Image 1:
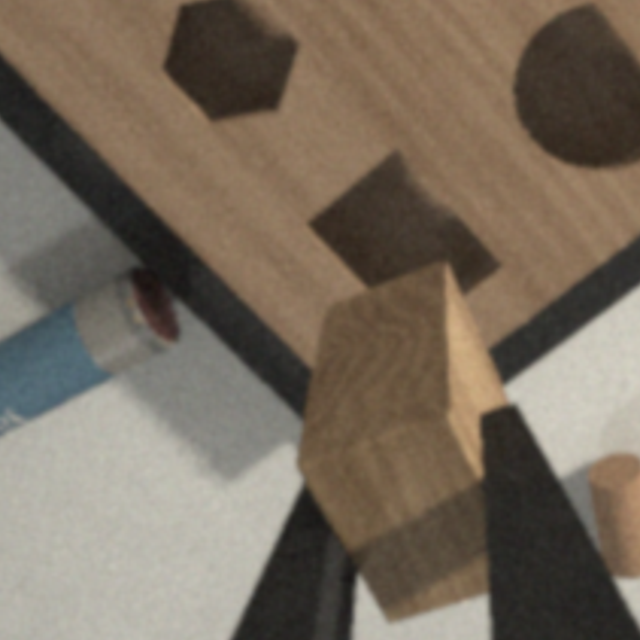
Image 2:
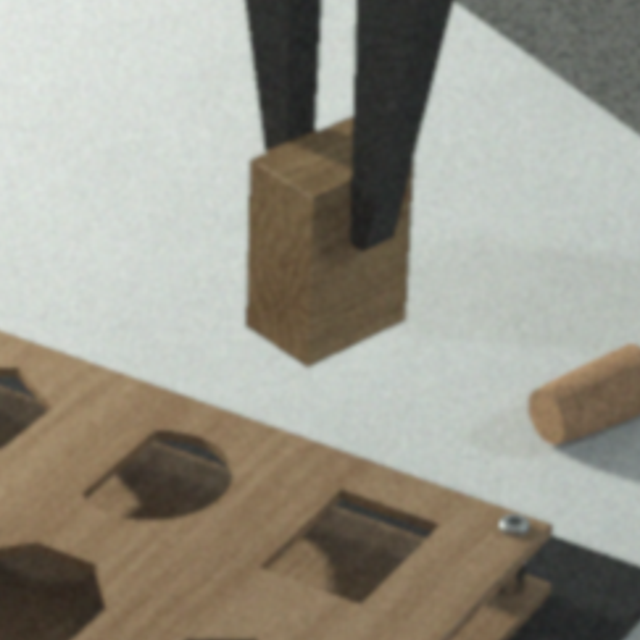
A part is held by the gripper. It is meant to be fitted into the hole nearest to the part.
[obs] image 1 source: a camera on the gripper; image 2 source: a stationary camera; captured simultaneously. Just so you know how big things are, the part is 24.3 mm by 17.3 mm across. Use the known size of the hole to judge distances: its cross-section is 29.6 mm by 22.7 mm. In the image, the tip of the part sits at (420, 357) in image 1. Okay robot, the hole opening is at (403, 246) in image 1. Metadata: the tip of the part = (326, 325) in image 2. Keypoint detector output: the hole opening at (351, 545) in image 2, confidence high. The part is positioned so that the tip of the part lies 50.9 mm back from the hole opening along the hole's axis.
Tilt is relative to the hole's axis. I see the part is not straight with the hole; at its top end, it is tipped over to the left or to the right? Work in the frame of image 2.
It is tipped to the right.
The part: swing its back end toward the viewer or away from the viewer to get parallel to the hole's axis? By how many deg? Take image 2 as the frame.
away, 1°
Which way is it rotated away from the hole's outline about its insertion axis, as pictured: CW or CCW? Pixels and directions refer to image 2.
CW
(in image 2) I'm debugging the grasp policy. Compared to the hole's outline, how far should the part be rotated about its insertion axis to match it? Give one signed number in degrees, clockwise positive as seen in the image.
-17°
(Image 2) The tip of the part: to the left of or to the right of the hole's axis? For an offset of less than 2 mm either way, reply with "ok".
left
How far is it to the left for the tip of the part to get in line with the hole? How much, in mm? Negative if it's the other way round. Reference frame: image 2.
-4.8
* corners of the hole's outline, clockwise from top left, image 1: (302, 226), (397, 147), (503, 266), (408, 338)
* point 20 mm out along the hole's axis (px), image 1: (405, 292)
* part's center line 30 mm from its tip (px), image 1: (418, 487)
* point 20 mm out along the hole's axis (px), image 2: (351, 461)
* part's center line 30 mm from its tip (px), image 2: (331, 189)
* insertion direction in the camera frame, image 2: [-0.06, 0.85, 0.52]
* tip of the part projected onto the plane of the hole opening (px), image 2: (326, 544)
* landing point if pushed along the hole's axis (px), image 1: (413, 223)
